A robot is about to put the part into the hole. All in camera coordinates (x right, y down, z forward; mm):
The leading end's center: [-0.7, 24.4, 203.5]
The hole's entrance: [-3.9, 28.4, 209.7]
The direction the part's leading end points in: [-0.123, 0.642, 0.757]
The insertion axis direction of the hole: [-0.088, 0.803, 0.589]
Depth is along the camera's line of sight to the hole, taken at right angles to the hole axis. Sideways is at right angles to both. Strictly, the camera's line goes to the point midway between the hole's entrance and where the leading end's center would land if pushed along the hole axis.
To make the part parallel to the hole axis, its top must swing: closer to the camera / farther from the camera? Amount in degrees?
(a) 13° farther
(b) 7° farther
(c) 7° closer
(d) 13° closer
a
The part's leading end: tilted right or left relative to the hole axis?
Left
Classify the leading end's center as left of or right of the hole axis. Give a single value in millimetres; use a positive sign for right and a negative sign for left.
2.7
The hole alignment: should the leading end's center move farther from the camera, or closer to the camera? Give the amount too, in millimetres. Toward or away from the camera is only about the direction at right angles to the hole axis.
2.4 mm farther
